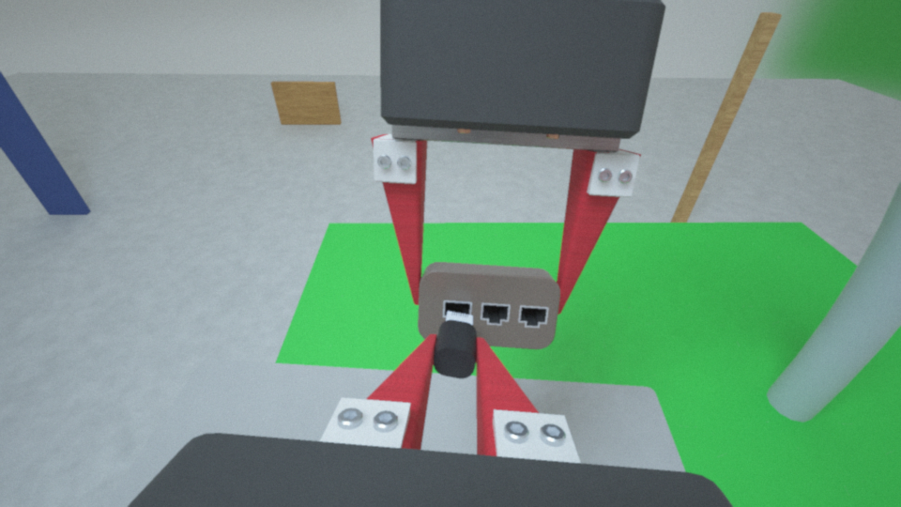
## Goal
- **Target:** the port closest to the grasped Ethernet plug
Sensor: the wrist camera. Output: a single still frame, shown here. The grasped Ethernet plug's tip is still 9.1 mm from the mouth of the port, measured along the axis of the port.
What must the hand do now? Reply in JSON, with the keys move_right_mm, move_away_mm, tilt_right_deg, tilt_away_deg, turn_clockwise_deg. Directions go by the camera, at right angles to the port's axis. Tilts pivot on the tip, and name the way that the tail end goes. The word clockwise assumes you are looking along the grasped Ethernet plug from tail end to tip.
{"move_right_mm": -0.9, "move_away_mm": -1.3, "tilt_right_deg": 2, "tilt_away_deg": 0, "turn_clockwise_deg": -6}
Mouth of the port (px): (457, 309)
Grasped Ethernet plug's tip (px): (458, 319)
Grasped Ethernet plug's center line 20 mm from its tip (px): (456, 338)
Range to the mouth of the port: 19.3 cm
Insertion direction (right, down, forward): [0.03, -0.23, 0.97]
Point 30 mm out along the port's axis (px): (456, 336)
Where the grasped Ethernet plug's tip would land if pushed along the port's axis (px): (459, 312)
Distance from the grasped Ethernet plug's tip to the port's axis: 2 mm
